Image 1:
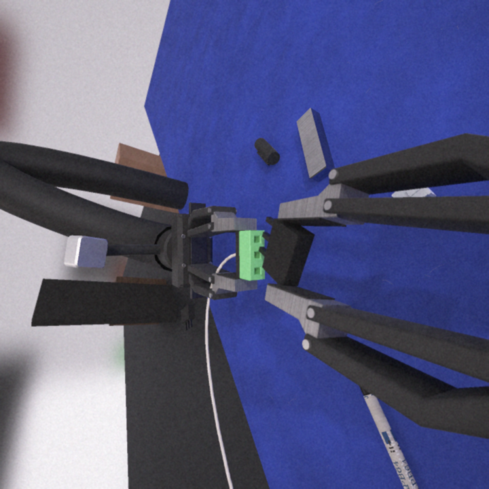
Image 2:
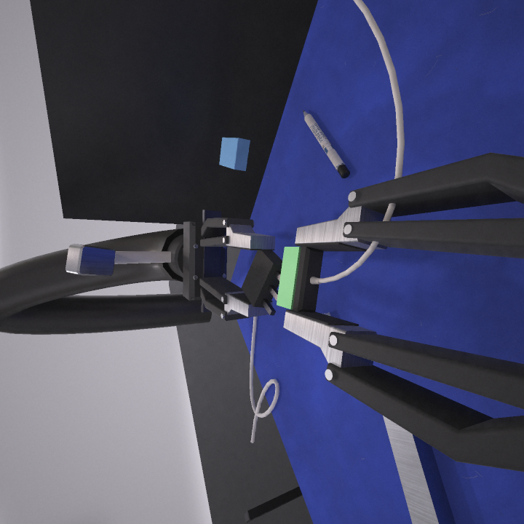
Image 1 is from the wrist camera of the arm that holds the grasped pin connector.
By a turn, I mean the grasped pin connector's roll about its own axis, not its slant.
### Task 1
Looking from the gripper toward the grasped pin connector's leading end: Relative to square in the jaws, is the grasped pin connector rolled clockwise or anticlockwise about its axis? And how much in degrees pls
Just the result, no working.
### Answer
Anticlockwise, 11.7 degrees
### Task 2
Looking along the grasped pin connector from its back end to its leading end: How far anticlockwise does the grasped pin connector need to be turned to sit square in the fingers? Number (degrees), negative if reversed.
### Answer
-11.7
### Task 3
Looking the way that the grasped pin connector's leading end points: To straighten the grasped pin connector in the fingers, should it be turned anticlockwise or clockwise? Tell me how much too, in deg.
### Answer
Clockwise, 11.7 degrees
